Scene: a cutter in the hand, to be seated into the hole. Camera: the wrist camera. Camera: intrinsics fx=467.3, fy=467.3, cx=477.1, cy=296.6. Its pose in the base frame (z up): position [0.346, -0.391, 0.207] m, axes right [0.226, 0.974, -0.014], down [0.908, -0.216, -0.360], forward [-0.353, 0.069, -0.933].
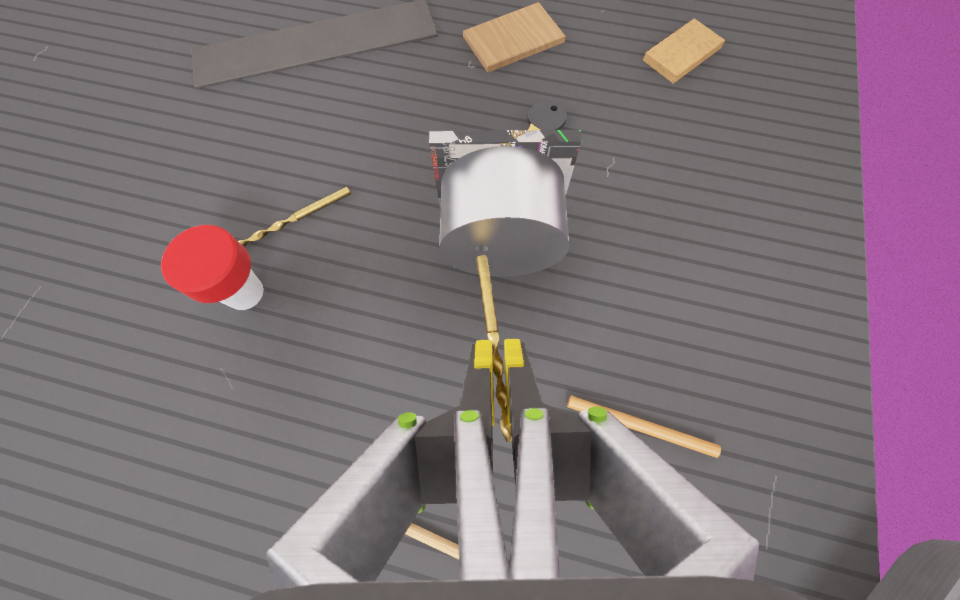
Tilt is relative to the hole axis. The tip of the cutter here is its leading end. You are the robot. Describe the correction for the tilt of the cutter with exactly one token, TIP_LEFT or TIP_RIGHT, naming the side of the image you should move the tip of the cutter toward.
TIP_RIGHT
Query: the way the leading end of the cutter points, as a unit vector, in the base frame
[-1.00, 0.10, 0.00]
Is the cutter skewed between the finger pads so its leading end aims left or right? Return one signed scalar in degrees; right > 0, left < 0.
-6
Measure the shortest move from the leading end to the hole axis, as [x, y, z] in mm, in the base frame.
[0.0, 0.1, 0.3]
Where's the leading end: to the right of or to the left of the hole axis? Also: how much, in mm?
Left, 0.1 mm
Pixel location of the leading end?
(481, 257)
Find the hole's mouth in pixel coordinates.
(481, 248)
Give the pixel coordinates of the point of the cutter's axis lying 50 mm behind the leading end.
(501, 387)
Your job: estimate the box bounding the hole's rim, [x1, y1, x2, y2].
[475, 245, 488, 251]
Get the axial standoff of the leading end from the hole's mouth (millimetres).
3.5 mm
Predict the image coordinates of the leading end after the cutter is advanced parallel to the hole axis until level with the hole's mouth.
(481, 248)
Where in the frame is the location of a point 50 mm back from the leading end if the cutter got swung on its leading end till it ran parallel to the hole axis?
(482, 389)
